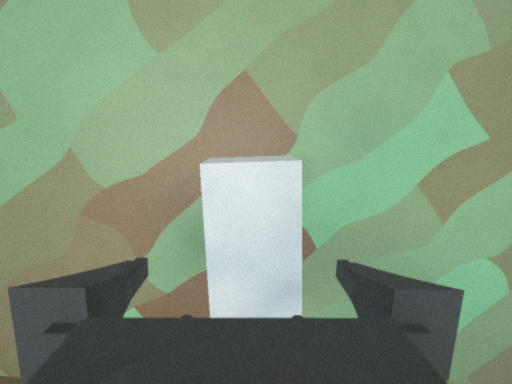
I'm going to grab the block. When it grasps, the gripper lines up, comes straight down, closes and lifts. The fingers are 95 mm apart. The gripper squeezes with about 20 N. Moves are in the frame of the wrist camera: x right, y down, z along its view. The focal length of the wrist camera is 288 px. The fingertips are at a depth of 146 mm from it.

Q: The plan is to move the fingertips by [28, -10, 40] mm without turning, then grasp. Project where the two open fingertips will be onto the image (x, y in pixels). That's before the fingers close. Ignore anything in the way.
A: [216, 234] and [362, 236]

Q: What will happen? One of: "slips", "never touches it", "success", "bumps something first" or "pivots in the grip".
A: bumps something first

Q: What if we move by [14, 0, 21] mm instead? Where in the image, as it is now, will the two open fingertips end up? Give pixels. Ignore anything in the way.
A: [187, 257] and [350, 258]

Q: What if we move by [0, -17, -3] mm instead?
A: [146, 234] and [337, 236]

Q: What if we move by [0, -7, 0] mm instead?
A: [148, 251] and [335, 253]

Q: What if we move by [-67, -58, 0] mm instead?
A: [14, 150] and [205, 154]
